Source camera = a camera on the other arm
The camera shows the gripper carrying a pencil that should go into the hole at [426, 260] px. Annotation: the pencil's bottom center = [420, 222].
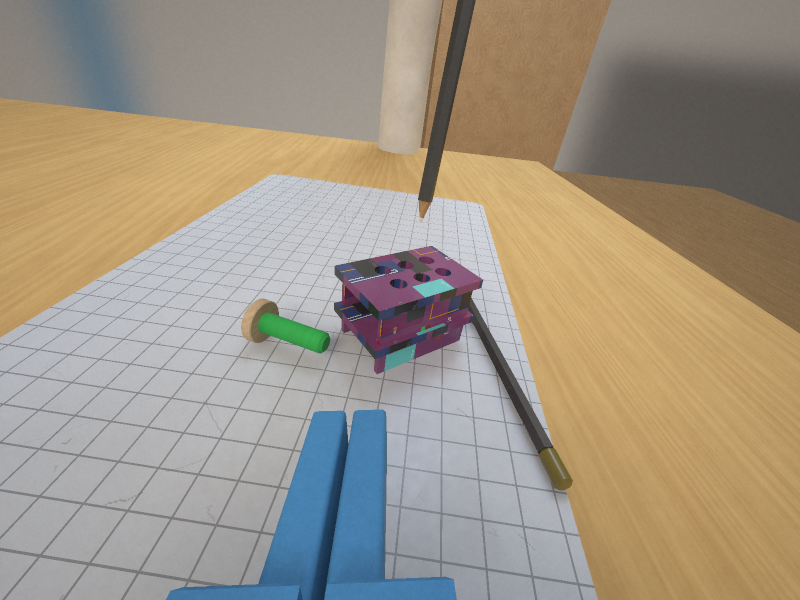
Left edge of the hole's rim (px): [418, 258]
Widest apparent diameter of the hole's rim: 16 px
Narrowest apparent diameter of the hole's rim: 7 px
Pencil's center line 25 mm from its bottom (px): [431, 171]
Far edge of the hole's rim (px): [427, 256]
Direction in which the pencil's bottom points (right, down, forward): [-0.19, 0.90, 0.40]
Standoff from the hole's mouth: 20 mm
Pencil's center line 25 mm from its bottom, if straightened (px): [428, 172]
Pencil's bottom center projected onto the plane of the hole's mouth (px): [415, 257]

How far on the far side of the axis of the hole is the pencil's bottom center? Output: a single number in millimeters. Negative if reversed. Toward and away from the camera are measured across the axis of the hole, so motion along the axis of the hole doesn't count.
1

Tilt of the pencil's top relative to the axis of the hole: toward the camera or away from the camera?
Away

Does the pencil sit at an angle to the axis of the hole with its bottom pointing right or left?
Left

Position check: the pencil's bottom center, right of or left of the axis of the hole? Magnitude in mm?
6 mm left

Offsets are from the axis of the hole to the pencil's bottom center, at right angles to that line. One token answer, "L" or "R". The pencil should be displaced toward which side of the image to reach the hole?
R
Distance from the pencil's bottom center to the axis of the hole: 6 mm
